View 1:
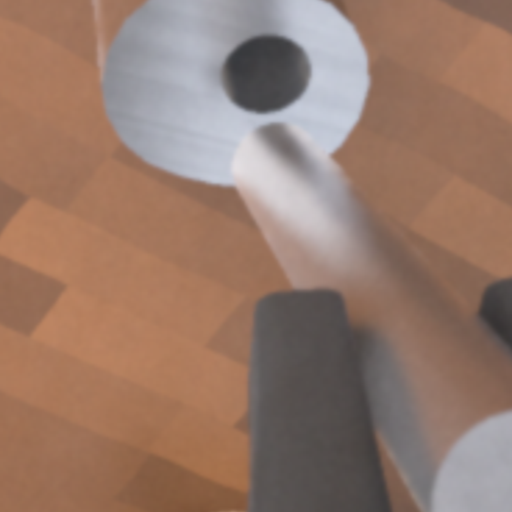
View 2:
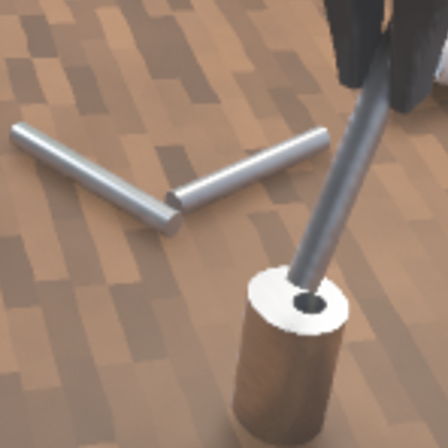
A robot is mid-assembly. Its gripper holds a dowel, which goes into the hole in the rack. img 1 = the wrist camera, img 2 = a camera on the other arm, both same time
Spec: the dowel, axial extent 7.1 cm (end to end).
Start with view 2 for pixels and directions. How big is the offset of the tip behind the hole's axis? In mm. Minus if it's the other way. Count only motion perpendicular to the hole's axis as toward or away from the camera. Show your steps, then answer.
View 2: tip at (301, 284), hole at (309, 303)
View 1: tip at (277, 167), hole at (266, 74)
Let g be the gap along the axis, d the offset away from view 2's camera, and s the offset to the right in view 2
s ≈ -2.7 mm
In view 2 it looks 4.1 mm out along the axis: 0.79 g + 0.61 d = 4.1
In view 1 it looks 8.7 mm out along the axis: 0.54 g - 0.81 d - 0.23 s = 8.7
Solving: g = 8.5 mm, d = -4.3 mm
Answer: -4.3

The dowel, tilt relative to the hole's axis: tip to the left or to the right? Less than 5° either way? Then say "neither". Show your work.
Tip at (301, 284)
50 mm back along its center line: (383, 83)
If it were straight, that would be at (336, 95)
The difference has a component of 45.8 px to the right
At about 4.6 px/mm, that's 45.8 / 4.6 = 10.0 mm
Its rear end leans asin(10.0 / 50) = 12° that way, so its tip points to the left
Answer: left

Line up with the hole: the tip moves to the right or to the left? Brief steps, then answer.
Tip at (301, 284), hole at (309, 303)
Gap along the axis ≈ 8.5 mm
Pushed straight in, it lands at (296, 311)
Its miss has a component of 10.9 px to the left
Scale that way ≈ 4.05 px/mm
Offset = 10.9 / 4.05 = 2.7 mm
Answer: right

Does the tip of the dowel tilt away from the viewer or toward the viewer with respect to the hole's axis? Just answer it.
toward
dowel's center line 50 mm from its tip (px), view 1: (411, 348)
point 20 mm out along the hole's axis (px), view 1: (301, 194)
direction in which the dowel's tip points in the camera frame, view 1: [-0.09, -0.06, 0.99]
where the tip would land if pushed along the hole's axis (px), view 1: (264, 118)

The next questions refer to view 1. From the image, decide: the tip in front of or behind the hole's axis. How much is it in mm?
behind, 4.9 mm

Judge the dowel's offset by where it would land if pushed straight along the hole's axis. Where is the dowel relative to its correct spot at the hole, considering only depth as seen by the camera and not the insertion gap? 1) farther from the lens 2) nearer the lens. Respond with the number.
1
